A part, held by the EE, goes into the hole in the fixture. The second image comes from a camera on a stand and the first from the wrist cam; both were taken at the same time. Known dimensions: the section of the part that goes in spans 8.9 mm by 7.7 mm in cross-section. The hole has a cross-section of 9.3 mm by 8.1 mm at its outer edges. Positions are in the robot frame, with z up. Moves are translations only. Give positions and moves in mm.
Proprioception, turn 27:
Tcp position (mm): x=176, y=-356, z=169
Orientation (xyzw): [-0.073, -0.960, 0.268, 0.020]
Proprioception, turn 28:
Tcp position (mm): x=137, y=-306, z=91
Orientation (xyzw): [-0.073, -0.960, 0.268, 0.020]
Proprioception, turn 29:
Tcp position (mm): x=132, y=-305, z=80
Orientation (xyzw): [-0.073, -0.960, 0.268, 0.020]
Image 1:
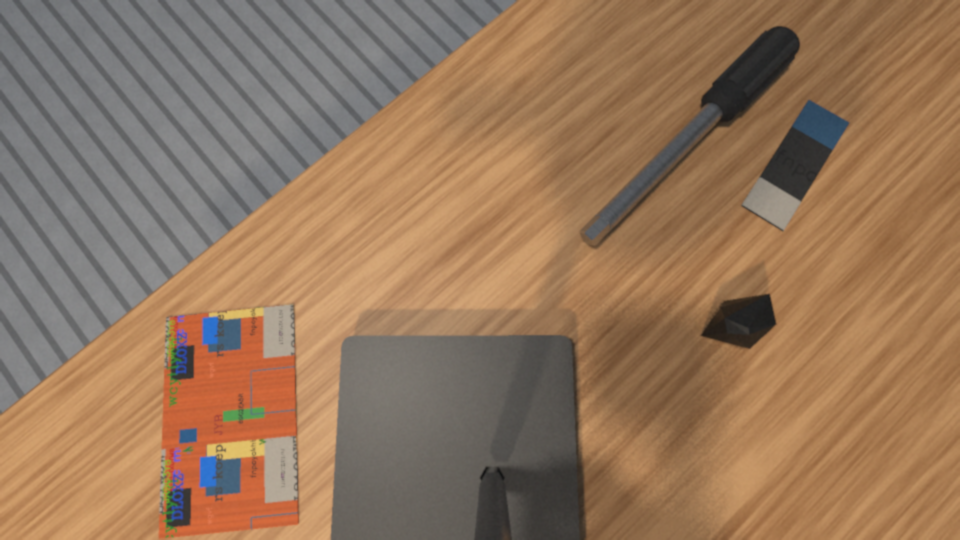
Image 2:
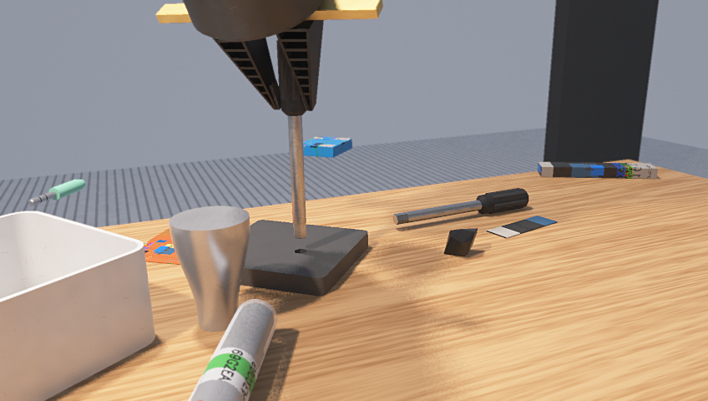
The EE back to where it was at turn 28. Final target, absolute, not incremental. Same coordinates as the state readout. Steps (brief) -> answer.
Now at x=132, y=-305, z=80
Move by x=5, y=-1, z=11
x: 132 + 5 = 137
y: -305 - 1 = -306
z: 80 + 11 = 91
Final answer: x=137, y=-306, z=91

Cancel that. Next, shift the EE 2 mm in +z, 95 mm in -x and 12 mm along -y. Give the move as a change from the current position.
x=-95, y=-12, z=2
